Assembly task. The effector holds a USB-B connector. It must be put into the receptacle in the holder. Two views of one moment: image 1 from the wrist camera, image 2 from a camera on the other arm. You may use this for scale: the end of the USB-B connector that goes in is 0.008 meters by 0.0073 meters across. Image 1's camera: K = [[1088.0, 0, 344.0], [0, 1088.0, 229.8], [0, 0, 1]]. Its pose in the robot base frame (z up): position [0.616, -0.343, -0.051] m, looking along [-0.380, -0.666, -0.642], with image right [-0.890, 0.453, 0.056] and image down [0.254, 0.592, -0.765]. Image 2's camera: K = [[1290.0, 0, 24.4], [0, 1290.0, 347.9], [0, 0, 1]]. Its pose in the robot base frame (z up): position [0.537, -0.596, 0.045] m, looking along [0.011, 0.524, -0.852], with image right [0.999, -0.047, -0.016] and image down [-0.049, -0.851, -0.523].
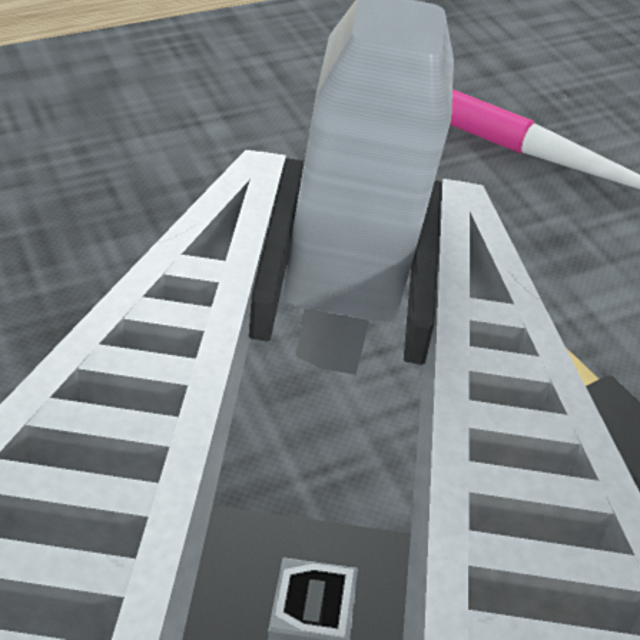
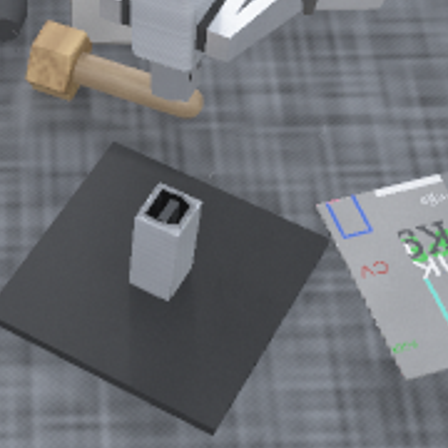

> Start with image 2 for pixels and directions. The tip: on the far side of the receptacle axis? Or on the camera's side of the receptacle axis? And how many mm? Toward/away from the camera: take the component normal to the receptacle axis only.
camera's side, 5.5 mm
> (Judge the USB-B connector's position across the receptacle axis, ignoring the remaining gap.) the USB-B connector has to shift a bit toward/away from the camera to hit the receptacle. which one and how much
away, 5.5 mm
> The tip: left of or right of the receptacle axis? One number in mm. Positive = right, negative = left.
-1.4
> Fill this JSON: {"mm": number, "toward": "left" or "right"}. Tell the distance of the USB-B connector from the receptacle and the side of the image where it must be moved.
{"mm": 1.4, "toward": "right"}
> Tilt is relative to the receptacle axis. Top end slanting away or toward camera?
away
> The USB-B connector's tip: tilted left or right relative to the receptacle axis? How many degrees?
right, 6°
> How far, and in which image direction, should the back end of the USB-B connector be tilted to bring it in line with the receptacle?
6° to the right
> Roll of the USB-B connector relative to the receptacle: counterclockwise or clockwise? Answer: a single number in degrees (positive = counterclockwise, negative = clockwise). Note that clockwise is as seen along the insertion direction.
+1
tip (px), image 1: (328, 345)
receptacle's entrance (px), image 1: (314, 597)
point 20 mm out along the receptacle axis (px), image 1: (320, 512)
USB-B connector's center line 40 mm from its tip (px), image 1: (391, 60)
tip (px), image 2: (177, 87)
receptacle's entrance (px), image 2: (168, 208)
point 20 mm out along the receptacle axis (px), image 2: (176, 151)
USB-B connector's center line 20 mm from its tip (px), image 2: (176, 8)
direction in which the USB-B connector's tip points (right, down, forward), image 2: [0.11, 0.57, 0.82]
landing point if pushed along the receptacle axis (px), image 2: (160, 226)
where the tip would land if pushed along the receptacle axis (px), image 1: (314, 562)
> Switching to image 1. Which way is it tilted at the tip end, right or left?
left
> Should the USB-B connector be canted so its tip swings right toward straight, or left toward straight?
Right
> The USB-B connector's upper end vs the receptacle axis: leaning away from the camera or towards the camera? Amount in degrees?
0°
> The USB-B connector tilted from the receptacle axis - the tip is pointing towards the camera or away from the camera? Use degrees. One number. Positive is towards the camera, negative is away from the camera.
0
